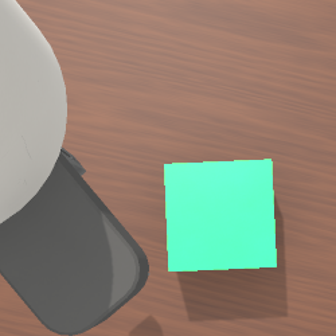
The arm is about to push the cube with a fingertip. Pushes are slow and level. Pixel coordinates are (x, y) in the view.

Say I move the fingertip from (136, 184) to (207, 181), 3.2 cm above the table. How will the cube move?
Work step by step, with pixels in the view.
In the view, it goes mostly right.
The center of mass is at (220, 218).
The push's line passes above the center of mass.
Pushing right, above the center of mass, turns it clockwise.
Answer: It slides, and turns clockwise by about 30° (seen from above).
